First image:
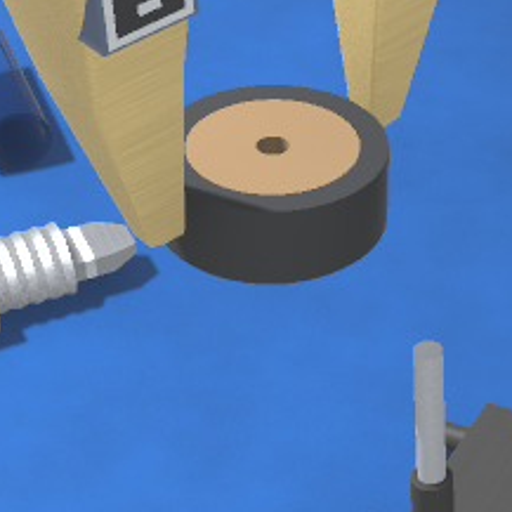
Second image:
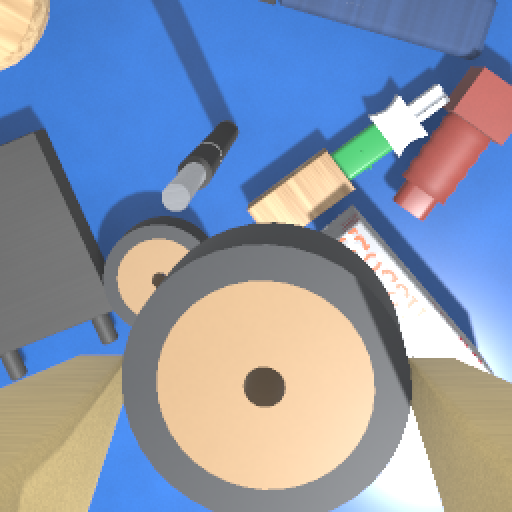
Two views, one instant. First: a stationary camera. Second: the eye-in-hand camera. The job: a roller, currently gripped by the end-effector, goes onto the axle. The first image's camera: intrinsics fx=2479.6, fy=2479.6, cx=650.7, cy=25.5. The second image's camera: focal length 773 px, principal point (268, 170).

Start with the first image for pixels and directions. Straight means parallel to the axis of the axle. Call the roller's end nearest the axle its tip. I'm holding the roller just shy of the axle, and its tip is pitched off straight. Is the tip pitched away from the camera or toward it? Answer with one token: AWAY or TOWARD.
TOWARD
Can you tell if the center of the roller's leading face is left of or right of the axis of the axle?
Left
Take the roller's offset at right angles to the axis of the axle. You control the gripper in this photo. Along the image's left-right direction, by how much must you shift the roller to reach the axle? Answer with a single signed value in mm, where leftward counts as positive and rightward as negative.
-26 mm
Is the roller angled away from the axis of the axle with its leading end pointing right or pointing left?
Left
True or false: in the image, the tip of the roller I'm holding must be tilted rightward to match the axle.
True
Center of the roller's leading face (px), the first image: (272, 219)
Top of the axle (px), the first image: (427, 350)
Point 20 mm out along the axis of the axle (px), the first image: (425, 260)
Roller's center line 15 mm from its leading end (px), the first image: (272, 145)
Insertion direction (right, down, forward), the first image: [-0.02, 0.84, 0.53]
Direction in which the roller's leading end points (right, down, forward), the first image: [-0.08, 0.86, 0.50]
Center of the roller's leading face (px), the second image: (273, 346)
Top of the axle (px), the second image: (175, 197)
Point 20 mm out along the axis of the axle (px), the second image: (158, 219)
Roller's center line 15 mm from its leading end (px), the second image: (264, 386)
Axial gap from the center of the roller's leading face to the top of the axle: 29 mm
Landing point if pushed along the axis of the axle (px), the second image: (275, 289)
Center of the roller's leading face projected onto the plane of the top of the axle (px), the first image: (282, 351)
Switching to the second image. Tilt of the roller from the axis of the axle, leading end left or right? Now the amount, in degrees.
Right, 4°
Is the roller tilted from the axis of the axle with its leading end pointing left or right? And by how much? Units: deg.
Right, 4°
